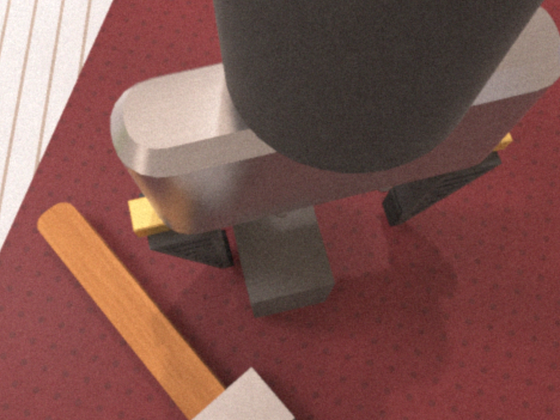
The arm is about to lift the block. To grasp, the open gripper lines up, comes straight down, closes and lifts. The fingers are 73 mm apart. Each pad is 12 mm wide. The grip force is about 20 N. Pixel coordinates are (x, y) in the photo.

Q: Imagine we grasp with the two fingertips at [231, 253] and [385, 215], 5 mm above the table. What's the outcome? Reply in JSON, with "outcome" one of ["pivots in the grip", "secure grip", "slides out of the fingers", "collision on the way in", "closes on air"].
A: {"outcome": "secure grip"}
